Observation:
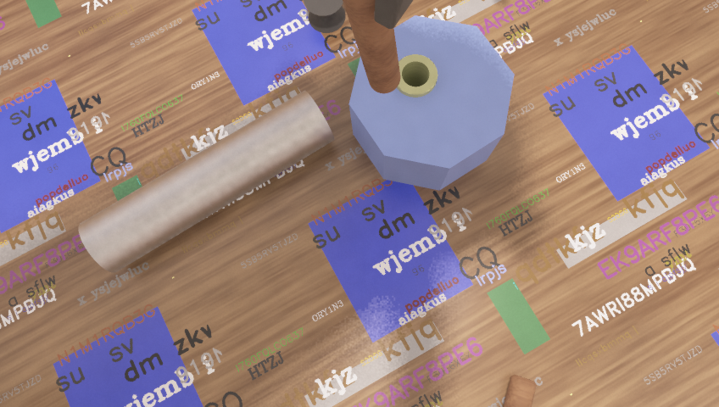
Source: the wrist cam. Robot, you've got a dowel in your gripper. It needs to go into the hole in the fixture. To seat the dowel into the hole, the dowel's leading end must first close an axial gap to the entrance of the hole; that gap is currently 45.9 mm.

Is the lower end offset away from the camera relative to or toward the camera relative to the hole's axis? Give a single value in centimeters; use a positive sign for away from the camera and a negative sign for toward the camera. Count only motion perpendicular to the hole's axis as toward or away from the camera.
-2.66

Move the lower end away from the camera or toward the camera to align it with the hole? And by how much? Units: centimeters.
away, 2.66 cm

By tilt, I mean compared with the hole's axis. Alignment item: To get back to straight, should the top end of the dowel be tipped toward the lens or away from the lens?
The top end should be tipped 7° away from the lens.

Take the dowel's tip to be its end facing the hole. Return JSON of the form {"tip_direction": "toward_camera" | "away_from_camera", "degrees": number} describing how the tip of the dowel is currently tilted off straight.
{"tip_direction": "away_from_camera", "degrees": 7}

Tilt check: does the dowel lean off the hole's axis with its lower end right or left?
right

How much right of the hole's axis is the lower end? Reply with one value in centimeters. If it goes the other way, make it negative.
-1.33

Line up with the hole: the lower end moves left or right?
right
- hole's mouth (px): (415, 74)
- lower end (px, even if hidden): (384, 79)
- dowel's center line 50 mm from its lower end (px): (371, 22)
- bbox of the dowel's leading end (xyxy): [372, 67, 397, 91]
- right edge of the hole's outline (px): (429, 75)
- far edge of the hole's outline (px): (416, 61)
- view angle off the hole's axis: 27 degrees
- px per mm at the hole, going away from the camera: 1.9
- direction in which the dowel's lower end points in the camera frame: [0.13, 0.11, 0.99]
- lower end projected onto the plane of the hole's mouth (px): (383, 122)
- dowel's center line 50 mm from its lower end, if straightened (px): (386, 4)
